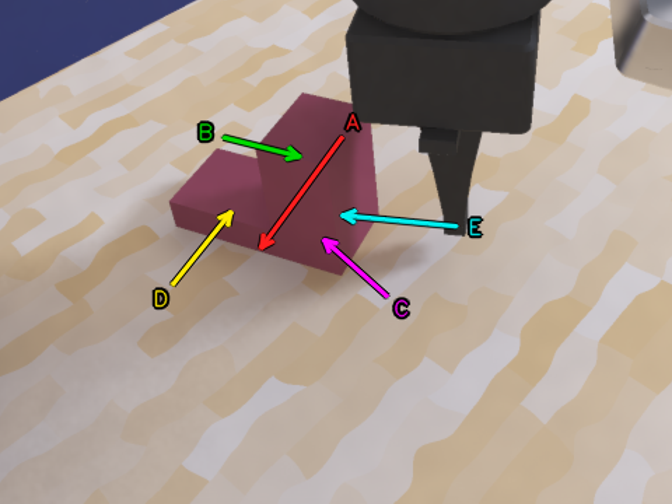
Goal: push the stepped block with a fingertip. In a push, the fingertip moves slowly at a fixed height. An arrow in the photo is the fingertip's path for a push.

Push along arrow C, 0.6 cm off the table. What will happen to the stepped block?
It slides along with almost no turn.
